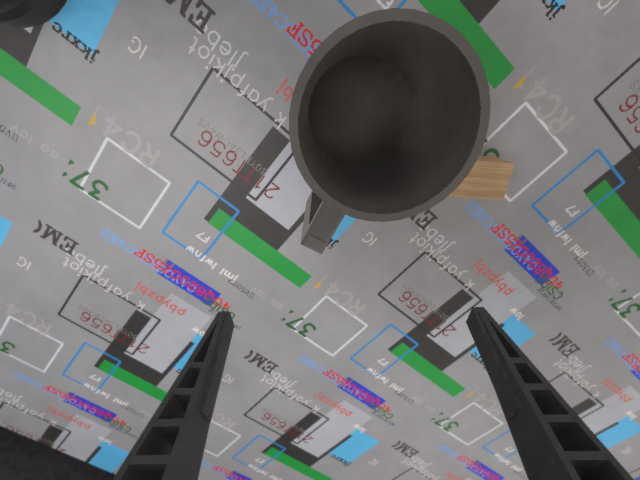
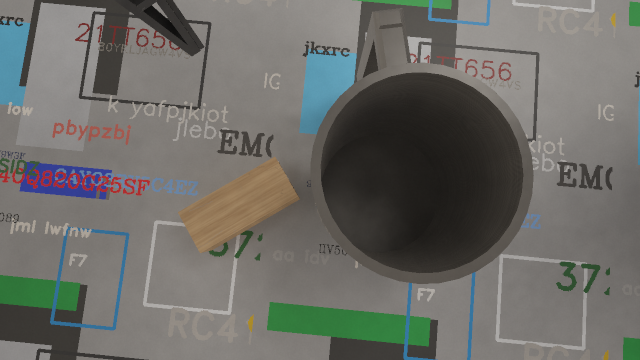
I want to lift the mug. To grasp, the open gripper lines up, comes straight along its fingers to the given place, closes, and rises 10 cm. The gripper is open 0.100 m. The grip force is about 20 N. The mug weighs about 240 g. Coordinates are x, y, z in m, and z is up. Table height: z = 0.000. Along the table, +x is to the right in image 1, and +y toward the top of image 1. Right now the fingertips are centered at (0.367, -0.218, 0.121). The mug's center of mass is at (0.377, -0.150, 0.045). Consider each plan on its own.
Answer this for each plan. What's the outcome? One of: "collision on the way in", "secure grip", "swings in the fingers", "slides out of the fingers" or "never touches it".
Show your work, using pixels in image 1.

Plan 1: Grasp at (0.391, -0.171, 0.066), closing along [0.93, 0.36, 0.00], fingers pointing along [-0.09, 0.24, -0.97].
Open fingertips: (301, 209) and (486, 140)
Their height above the table: 0.066 m
Way in: a finger hits the mug at (305, 244).
Answer: collision on the way in

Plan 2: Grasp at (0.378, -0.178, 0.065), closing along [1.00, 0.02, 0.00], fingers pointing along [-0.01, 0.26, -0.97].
Open fingertips: (270, 190) and (457, 186)
Their height above the table: 0.065 m
Way in: clear.
The fingers overlap it by 0.033 m from their tips.
Width at the pads: 0.053 m
Once gripped, the pads press on it head-on.
Weight: about 240 g
Center of mass: (362, 129)
The pads can hold that.
Answer: secure grip

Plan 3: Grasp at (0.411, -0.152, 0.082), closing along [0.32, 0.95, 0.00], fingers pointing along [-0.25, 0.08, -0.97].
Open fingertips: (399, 238) and (506, 15)
Their height above the table: 0.082 m
Way in: clear.
The fingers overlap it by 0.022 m from their tips.
They meet a corner or a slope.
That's too steep for friction to hold.
Answer: slides out of the fingers

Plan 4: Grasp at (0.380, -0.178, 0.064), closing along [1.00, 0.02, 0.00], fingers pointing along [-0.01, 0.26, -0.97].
Open fingertips: (275, 190) and (461, 186)
Their height above the table: 0.064 m
Way in: clear.
The fingers overlap it by 0.031 m from their tips.
Width at the pads: 0.051 m
Once gripped, the pads press on it head-on.
Weight: about 240 g
Center of mass: (362, 129)
The pads can hold that.
Answer: secure grip

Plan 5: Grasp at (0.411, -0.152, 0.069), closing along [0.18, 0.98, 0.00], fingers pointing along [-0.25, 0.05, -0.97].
Open fingertips: (406, 231) and (474, 17)
Their height above the table: 0.069 m
Way in: clear.
The fingers overlap it by 0.035 m from their tips.
They meet a corner or a slope.
That's too steep for friction to hold.
Answer: slides out of the fingers

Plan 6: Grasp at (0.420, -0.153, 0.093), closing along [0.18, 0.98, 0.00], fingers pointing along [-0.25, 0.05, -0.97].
Open fingertips: (436, 253) and (528, 5)
Their height above the table: 0.093 m
Way in: clear.
The fingers overlap it by 0.008 m from their tips.
They meet a corner or a slope.
That's too steep for friction to hold.
Answer: slides out of the fingers
